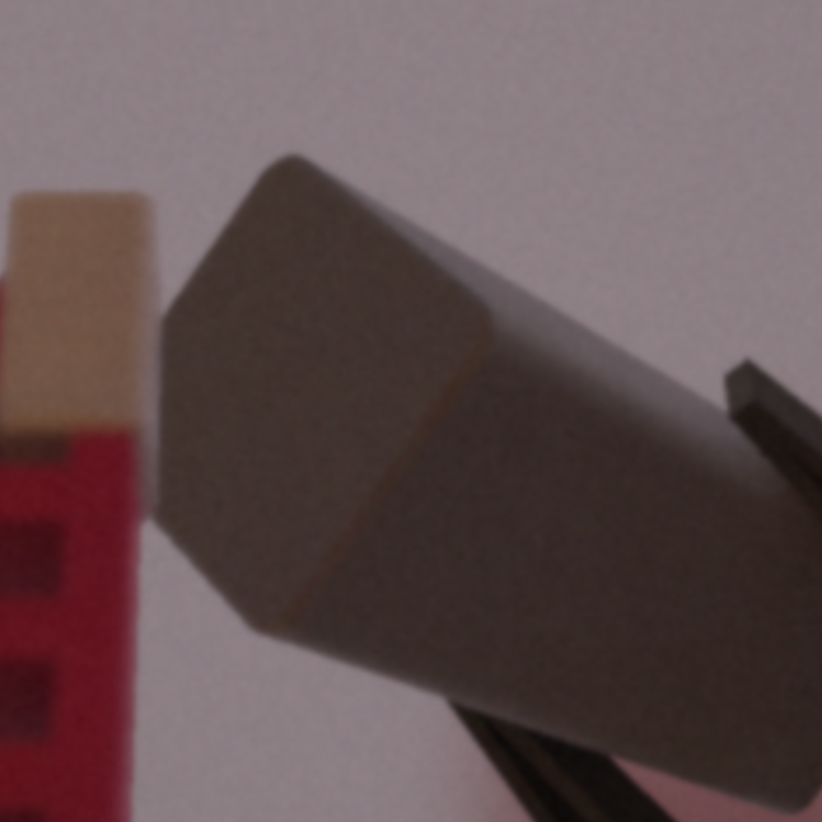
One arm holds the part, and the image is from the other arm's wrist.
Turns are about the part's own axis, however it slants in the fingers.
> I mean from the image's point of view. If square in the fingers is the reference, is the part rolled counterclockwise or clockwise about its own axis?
counterclockwise
